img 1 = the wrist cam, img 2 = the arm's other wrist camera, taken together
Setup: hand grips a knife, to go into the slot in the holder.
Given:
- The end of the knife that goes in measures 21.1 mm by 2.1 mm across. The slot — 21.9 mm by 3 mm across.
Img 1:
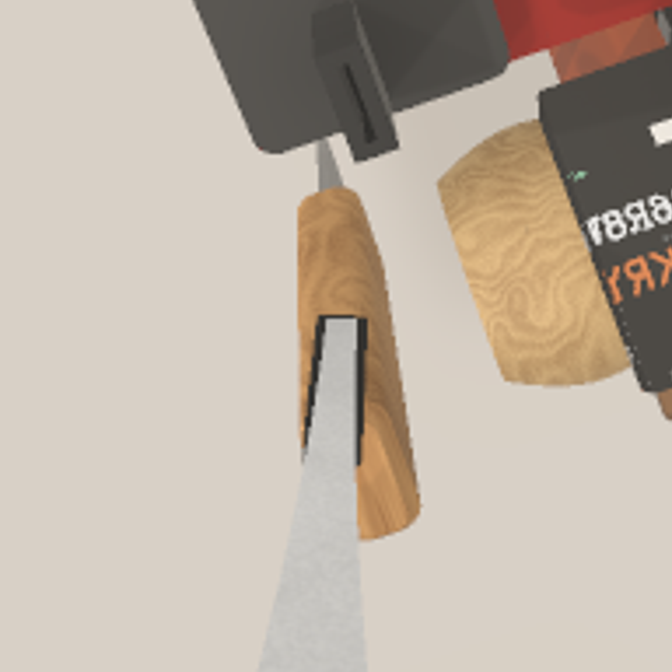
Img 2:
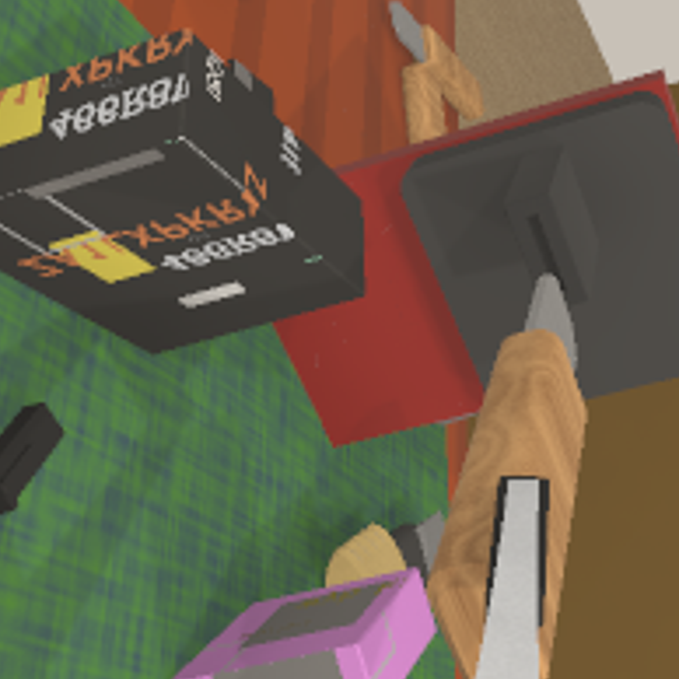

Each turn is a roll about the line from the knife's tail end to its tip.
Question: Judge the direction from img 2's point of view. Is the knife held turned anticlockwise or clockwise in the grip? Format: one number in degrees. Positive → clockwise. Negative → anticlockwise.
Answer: -20
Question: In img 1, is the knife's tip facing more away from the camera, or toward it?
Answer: Away
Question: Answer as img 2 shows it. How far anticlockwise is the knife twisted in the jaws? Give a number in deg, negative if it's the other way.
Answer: 20
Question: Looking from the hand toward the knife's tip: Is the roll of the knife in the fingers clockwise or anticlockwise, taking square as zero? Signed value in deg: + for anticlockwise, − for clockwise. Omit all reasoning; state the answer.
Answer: 20
